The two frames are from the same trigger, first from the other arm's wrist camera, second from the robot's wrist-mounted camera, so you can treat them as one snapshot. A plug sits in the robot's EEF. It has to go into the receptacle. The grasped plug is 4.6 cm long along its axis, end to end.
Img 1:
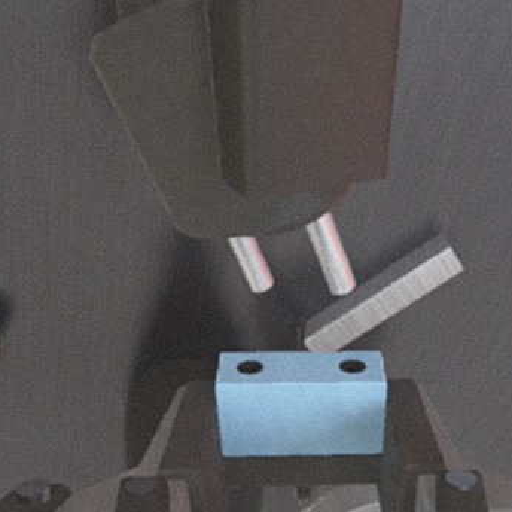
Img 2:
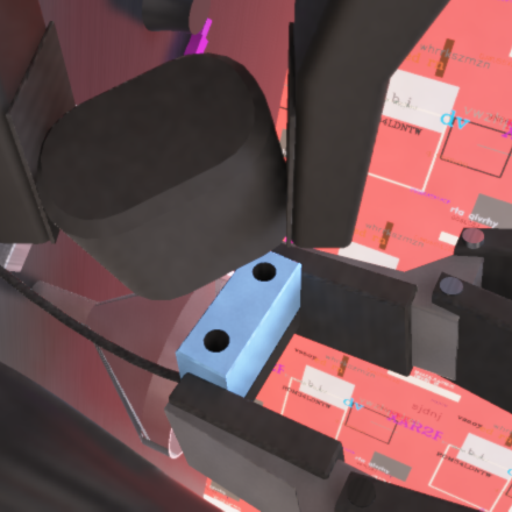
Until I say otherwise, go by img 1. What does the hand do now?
Swing the plug's tail end 20° right, pivoting on its leading end. Turn it 37° counterclockwise, as seen from its tail end. Shift the plug 3.5 mm closer to the camera. Then push it straight in.
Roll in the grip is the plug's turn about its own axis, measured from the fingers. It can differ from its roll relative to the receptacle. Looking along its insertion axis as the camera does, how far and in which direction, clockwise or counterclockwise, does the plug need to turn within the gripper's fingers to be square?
It needs to turn 26° clockwise in the fingers.
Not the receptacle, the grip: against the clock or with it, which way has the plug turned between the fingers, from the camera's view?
against
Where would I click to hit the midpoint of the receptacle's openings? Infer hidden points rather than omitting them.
(301, 366)
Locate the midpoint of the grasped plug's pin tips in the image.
(302, 288)
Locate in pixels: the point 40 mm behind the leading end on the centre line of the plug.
(201, 46)
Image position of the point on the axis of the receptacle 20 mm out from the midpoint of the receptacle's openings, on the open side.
(299, 264)
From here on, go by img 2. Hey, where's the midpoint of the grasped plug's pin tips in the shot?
(223, 253)
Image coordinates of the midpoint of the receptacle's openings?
(241, 304)
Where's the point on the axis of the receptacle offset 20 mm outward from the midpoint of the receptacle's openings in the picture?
(236, 241)
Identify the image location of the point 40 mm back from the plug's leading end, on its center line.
(159, 154)
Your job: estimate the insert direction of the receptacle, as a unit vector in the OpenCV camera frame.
[0.03, 0.73, 0.68]
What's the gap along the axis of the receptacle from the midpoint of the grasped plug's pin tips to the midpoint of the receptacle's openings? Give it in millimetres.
14.0 mm
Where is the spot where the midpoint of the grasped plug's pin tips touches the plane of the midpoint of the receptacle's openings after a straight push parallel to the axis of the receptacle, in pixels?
(227, 296)
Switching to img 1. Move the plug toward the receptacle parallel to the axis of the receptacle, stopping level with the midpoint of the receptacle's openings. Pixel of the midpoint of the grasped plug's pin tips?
(303, 357)
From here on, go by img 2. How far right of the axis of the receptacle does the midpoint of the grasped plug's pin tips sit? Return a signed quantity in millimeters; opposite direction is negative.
-2.7
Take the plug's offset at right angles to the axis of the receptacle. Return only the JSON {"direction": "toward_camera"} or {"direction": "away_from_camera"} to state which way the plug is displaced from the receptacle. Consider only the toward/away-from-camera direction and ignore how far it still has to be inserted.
{"direction": "away_from_camera"}
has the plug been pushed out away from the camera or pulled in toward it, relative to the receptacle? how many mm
pushed out away from the camera, 2.3 mm
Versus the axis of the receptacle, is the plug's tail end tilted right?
No
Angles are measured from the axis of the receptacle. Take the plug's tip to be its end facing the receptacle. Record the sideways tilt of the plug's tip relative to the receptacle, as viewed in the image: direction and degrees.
Right, 10°
